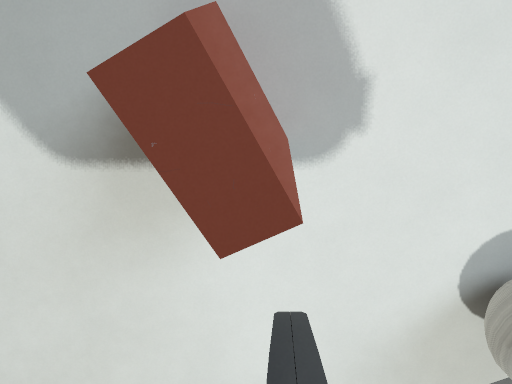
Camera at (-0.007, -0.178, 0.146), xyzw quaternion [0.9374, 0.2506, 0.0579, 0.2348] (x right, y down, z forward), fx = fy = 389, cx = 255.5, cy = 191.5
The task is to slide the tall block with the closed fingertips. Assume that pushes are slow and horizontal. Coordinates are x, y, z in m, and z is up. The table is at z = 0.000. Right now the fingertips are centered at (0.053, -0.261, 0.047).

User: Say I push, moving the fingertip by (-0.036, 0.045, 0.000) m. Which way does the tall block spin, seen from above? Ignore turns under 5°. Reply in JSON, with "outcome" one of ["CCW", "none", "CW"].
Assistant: {"outcome": "CCW"}
